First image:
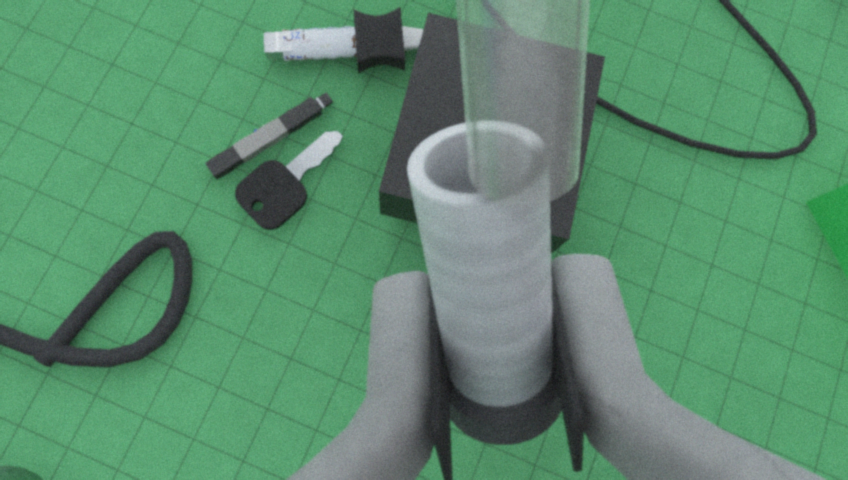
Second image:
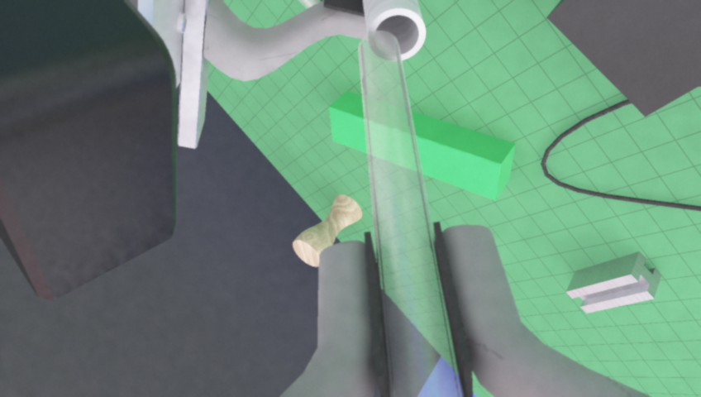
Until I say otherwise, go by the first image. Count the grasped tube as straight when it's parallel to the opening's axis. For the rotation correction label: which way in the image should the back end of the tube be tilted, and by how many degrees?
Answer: Left, 2°
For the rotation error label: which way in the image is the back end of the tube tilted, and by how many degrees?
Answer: Right, 2°
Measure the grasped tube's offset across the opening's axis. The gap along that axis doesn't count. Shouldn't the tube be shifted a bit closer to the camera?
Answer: No
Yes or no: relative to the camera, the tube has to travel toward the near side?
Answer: No
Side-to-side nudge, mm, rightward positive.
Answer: -4.1 mm
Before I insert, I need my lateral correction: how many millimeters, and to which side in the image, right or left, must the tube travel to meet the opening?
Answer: 4.1 mm, left
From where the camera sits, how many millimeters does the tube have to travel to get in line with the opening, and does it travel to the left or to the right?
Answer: 4.1 mm, to the left
